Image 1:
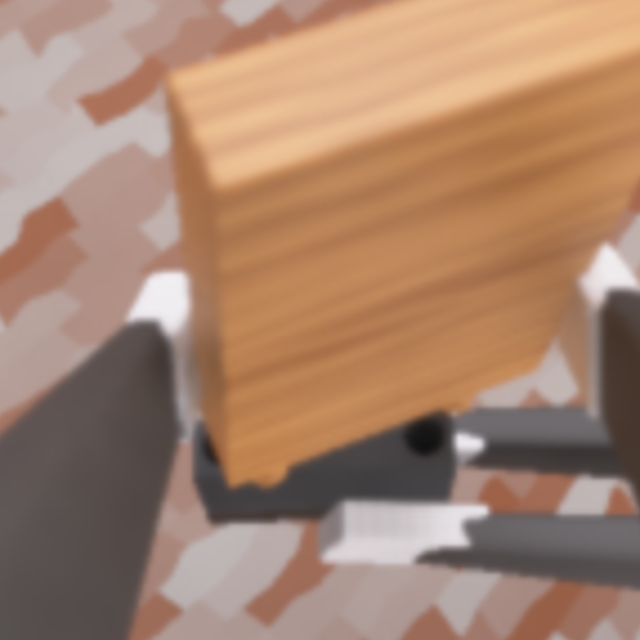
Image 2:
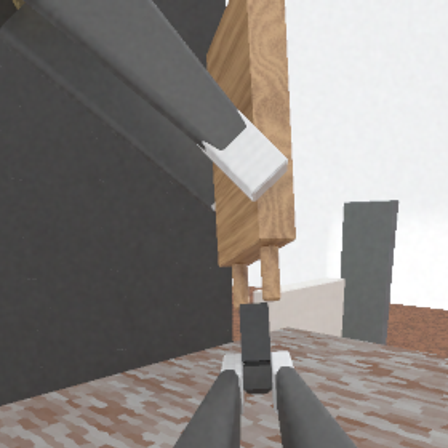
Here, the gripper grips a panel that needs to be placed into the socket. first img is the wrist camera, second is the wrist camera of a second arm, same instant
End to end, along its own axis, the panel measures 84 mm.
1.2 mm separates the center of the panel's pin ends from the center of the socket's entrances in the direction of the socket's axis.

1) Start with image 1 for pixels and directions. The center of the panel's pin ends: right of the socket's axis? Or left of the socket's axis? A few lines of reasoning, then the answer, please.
Tip at (360, 431), socket at (323, 440)
Gap along the axis ≈ 1.2 mm
Pushed straight in, it lands at (360, 434)
Its miss has a component of 36.9 px right
Scale that way ≈ 7.69 px/mm
Offset = 36.9 / 7.69 = 4.8 mm
=> right
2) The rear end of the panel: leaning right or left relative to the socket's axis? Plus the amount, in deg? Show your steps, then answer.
Tip at (360, 431)
50 mm back along its center line: (399, 259)
If it were straight, that would be at (362, 260)
The difference has a component of 37.2 px right
At about 10.57 px/mm, that's 37.2 / 10.57 = 3.5 mm
Its rear end leans asin(3.5 / 50) = 4° that way, so its tip points left
=> right, 4°
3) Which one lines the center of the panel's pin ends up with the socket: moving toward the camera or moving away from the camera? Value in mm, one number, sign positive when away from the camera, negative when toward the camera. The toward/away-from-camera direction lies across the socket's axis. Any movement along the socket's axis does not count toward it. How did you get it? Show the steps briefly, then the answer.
Image 1: tip at (360, 431), socket at (323, 440)
Image 2: tip at (255, 305), socket at (253, 311)
Let g be the gap along the axis, d the offset away from image 1's camera, and s the offset to the right in image 1
s ≈ 4.8 mm
In image 1 it looks 0.9 mm out along the axis: 0.32 g + 0.95 d - 0.04 s = 0.9
In image 2 it looks 1.8 mm out along the axis: 0.99 g + 0.14 s = 1.8
Solving: g = 1.1 mm, d = 0.8 mm
=> -0.8
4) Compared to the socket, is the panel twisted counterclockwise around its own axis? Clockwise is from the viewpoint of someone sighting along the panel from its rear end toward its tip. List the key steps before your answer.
Across its tip, its midline runs from (247, 474) to (469, 390)
Matched to the socket, that would run from (239, 434) to (480, 429)
So it's rolled about 20° counterclockwise
=> yes
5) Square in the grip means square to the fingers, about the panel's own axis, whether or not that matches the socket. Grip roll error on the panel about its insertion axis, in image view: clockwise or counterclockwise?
counterclockwise
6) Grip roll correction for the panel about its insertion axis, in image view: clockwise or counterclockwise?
clockwise
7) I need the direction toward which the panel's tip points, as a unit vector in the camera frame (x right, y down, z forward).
[-0.05, 0.37, 0.93]
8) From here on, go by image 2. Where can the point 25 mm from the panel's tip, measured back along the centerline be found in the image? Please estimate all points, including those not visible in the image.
(251, 222)
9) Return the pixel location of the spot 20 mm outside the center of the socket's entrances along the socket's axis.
(250, 248)
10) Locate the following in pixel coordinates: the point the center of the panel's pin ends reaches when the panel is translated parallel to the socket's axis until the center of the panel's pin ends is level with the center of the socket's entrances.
(255, 309)
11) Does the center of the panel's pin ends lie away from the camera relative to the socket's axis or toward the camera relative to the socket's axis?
toward
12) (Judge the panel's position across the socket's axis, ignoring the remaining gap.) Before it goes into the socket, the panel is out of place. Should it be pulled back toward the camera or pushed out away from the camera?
Pushed out
